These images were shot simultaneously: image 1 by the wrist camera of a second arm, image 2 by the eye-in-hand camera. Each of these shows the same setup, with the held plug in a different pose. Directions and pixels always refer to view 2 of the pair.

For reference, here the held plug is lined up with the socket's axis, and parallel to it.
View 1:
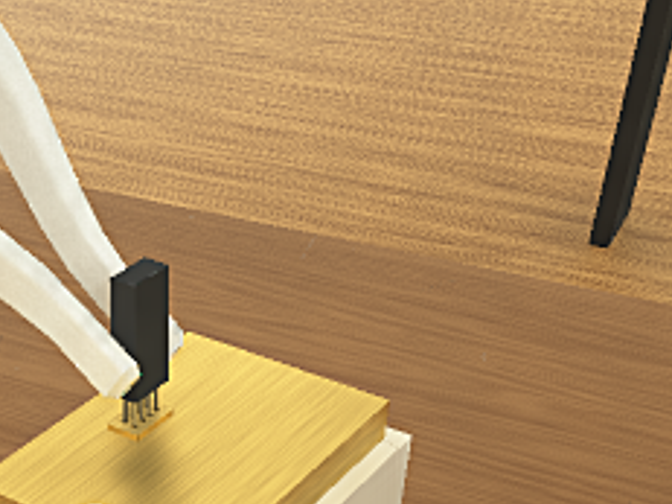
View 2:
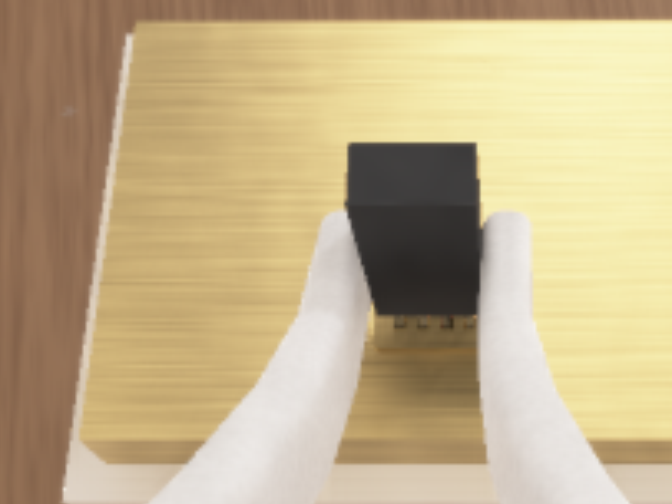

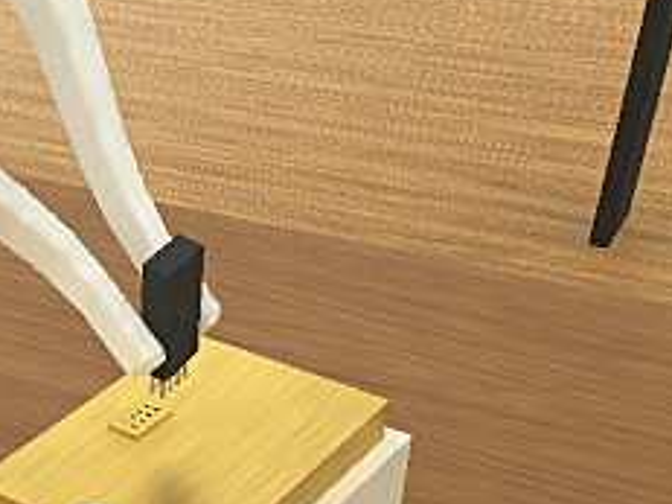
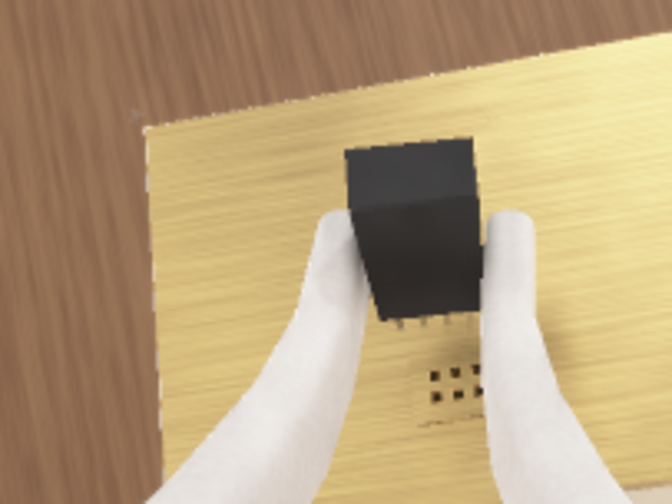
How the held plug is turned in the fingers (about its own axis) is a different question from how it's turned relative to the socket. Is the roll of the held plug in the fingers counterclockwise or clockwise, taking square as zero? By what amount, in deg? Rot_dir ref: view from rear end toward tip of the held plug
Counterclockwise, 6°
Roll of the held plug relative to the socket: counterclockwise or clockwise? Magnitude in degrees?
0°
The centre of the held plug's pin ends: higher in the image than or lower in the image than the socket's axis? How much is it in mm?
Higher, 6.3 mm

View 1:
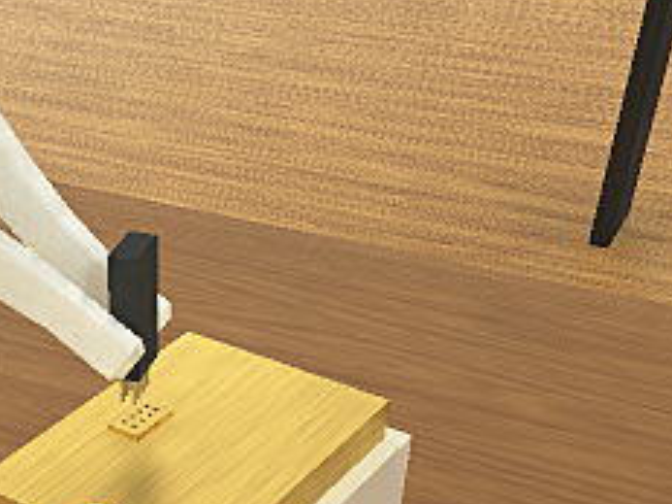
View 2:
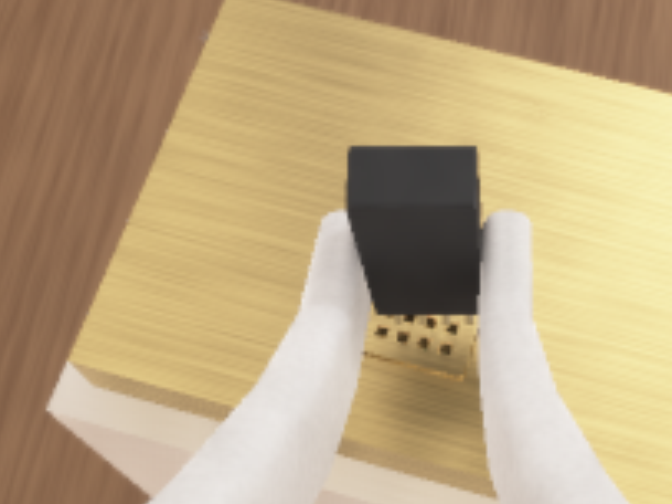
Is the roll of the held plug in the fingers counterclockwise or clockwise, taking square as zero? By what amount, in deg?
0°
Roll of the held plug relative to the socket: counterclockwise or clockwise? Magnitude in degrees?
Counterclockwise, 16°
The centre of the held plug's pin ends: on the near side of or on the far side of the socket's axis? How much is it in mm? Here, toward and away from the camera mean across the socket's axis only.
Near side, 0.7 mm

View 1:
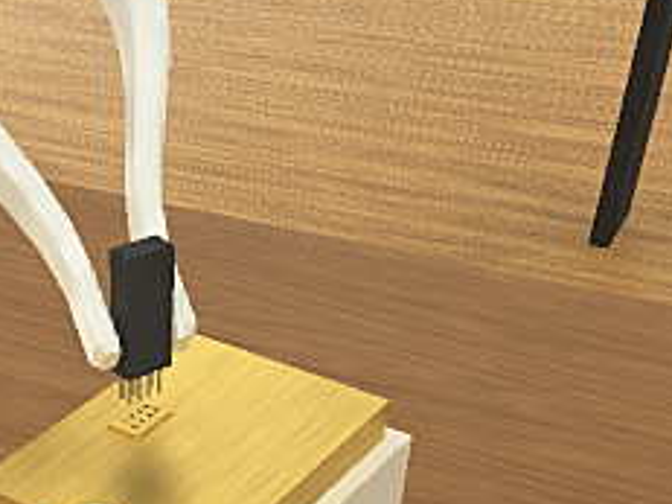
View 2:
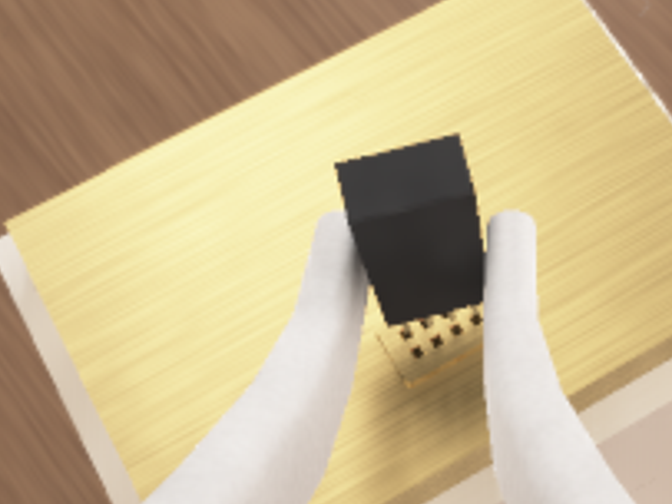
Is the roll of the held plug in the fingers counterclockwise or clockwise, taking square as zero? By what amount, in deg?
Counterclockwise, 15°
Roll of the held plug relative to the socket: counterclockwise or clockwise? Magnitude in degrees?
Clockwise, 16°
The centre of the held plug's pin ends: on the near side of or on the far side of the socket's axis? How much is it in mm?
Far side, 0.1 mm

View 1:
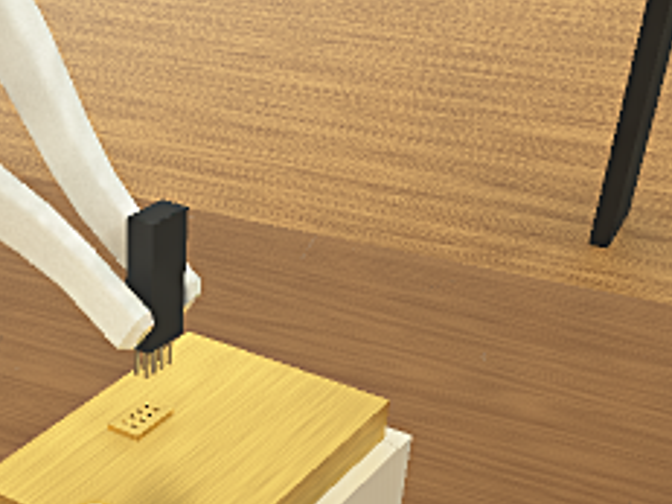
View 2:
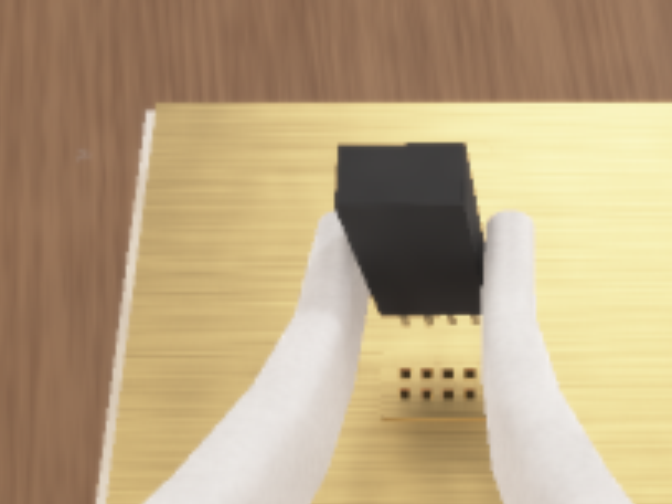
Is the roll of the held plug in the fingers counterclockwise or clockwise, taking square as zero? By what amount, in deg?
0°
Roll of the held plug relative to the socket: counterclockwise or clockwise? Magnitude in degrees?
0°
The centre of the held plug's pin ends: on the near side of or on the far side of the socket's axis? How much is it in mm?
Far side, 3.7 mm

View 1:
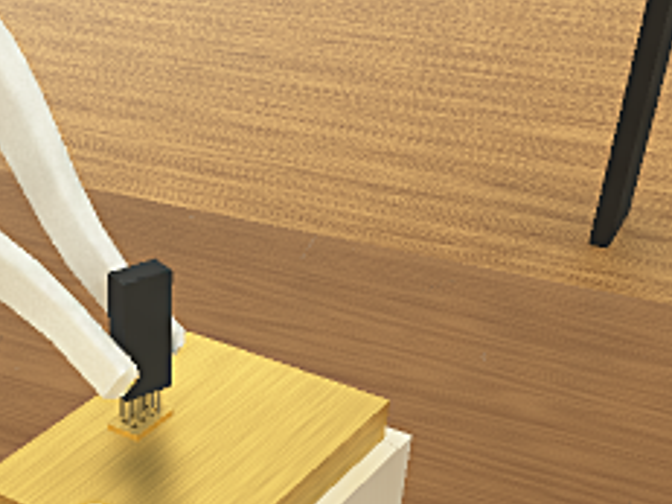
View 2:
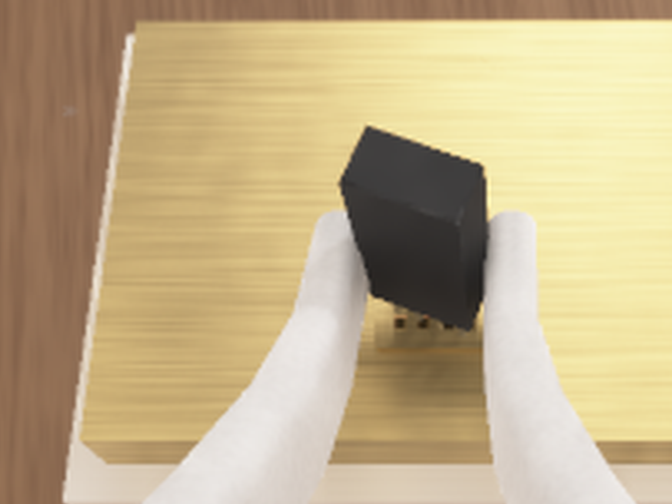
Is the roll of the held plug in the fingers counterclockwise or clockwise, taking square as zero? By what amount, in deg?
Clockwise, 21°
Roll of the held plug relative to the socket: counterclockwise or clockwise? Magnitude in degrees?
Clockwise, 21°
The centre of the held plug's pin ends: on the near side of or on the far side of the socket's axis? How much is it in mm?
0.0 mm
